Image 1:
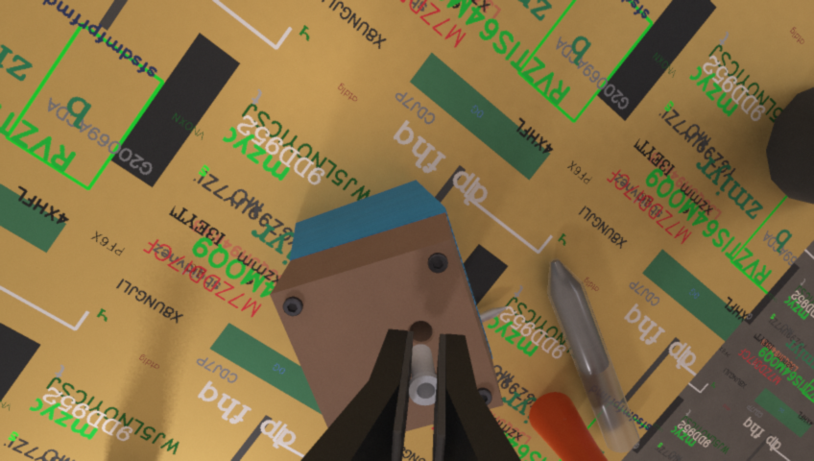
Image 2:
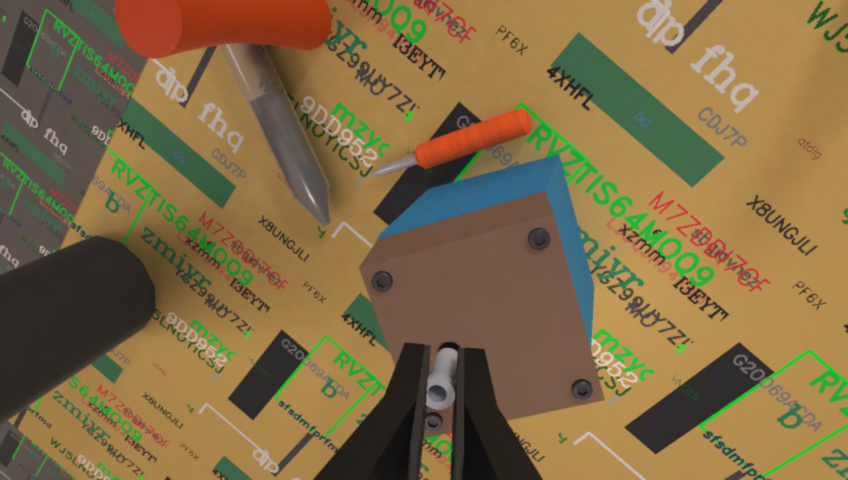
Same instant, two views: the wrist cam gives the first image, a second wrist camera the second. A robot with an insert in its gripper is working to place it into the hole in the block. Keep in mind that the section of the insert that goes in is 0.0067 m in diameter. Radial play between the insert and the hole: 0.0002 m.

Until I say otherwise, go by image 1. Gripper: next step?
Swing the insert's tail end 4 degrees left, pivoting on its tip. Move the insert 2.8 mm towards the camera. Then guide it straight in.
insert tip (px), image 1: [420, 354]
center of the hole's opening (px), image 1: [421, 332]
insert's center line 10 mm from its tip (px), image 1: [423, 372]
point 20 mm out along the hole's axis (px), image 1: [421, 367]
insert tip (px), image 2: [448, 358]
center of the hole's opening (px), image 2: [449, 353]
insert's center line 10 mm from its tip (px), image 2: [442, 376]
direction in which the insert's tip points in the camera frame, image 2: [0.19, -0.28, 0.94]
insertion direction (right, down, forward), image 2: [0.12, -0.29, 0.95]
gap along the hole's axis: 8.3 mm
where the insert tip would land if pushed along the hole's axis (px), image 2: [450, 345]
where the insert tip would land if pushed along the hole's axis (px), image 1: [420, 340]
